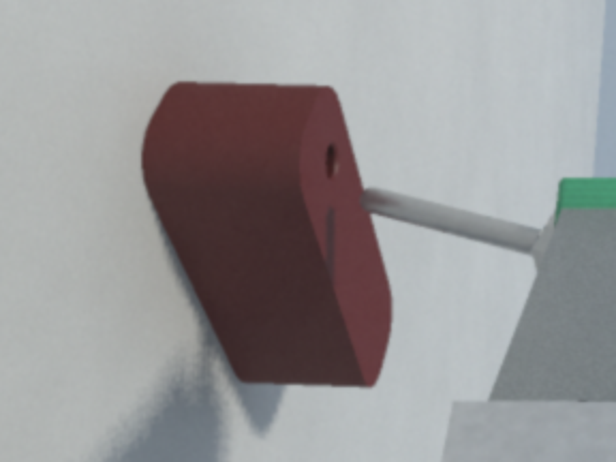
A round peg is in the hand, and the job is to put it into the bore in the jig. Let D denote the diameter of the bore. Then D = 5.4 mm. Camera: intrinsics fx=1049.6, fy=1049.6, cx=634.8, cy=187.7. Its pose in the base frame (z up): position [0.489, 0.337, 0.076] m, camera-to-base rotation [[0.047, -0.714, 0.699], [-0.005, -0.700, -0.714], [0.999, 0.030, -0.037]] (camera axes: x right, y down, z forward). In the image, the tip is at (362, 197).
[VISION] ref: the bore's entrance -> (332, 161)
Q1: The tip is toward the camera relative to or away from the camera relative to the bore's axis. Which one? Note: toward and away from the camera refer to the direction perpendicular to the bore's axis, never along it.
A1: Toward

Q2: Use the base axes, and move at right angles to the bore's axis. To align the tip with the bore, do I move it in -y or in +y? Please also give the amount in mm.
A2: +y, 2.4 mm
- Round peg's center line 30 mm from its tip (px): (534, 242)

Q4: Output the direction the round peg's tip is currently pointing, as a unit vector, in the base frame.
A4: [0.35, -0.09, -0.93]
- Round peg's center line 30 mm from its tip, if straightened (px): (556, 203)
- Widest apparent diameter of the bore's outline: 35 px
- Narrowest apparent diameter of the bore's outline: 11 px

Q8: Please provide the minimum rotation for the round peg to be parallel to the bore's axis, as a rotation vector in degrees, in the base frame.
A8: [6, 21, 0]

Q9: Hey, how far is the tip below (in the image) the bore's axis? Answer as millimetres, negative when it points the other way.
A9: 5.3

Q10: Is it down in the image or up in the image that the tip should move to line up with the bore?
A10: Up
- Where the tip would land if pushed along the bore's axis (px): (327, 196)

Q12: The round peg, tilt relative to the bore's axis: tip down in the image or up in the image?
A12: Up

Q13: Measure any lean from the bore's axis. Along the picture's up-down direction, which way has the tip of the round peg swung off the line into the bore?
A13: Upward

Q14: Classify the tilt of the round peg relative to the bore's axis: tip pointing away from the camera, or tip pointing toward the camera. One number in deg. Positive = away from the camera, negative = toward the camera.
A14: 18.6

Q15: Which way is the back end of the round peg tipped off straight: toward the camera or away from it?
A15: The back end is tipped toward the camera.

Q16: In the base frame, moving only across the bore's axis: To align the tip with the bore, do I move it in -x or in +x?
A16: +x
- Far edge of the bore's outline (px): (337, 162)

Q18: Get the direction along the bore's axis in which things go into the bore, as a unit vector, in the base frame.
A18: [0.00, 0.00, -1.00]
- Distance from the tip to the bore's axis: 5.6 mm
